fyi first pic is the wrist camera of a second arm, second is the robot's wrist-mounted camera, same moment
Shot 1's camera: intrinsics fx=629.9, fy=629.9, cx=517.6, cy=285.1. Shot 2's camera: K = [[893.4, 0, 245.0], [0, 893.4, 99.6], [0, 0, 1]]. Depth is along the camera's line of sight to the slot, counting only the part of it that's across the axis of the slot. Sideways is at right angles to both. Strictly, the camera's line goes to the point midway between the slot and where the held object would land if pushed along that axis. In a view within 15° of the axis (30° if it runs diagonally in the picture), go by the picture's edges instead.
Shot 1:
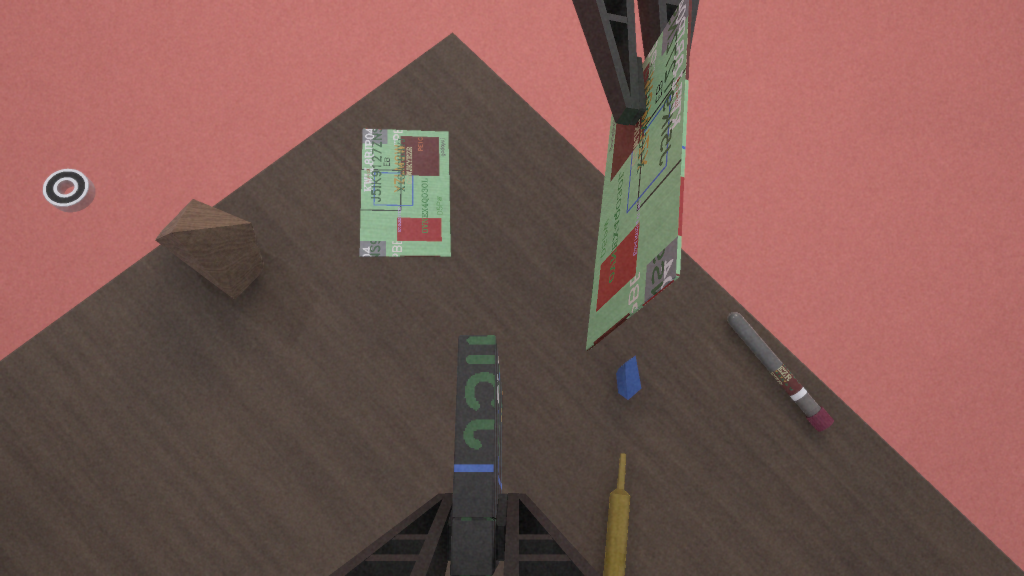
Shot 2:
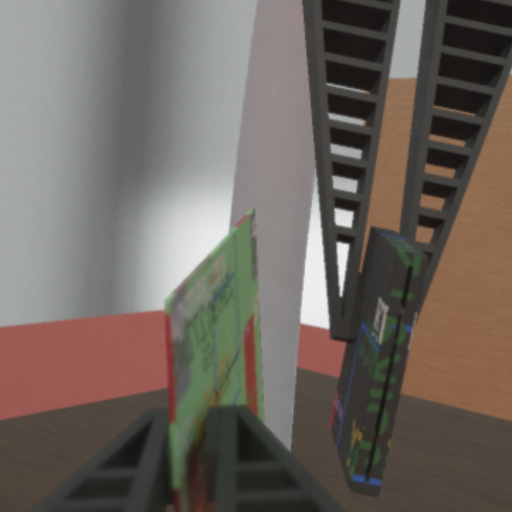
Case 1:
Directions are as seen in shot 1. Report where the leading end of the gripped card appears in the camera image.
(625, 319)
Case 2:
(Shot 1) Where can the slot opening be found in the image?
(484, 368)
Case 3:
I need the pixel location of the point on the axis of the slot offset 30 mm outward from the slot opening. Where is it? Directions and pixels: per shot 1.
(486, 259)
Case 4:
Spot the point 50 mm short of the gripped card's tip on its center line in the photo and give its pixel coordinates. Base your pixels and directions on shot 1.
(639, 155)
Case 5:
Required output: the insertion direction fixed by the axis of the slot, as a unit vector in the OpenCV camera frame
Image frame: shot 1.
[0.00, 0.93, -0.36]
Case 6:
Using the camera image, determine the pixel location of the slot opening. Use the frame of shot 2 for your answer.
(388, 373)
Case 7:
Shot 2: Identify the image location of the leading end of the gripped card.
(258, 323)
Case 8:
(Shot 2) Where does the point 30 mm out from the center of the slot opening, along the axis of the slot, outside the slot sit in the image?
(413, 415)
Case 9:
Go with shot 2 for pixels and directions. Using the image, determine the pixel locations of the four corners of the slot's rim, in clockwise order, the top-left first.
(407, 269), (412, 270), (369, 478), (364, 477)
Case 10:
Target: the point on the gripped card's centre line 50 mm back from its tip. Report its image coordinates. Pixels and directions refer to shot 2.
(221, 400)
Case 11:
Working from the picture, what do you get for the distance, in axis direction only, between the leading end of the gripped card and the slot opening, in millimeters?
10 mm
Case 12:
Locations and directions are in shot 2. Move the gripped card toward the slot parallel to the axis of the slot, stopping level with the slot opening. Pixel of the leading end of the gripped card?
(257, 312)
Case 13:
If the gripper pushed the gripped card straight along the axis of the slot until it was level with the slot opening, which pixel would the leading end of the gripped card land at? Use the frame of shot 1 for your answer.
(628, 360)
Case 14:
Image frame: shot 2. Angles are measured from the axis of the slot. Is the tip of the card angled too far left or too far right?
Too far right
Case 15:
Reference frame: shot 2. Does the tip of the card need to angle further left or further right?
Further left
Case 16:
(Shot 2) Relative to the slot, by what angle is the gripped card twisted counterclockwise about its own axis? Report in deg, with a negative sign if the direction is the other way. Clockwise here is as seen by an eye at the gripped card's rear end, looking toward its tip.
+14
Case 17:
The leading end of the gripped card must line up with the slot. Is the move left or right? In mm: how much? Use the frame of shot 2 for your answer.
right, 25 mm
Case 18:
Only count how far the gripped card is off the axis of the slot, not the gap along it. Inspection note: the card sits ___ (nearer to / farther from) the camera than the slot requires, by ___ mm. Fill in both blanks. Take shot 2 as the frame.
Nearer to, 25 mm
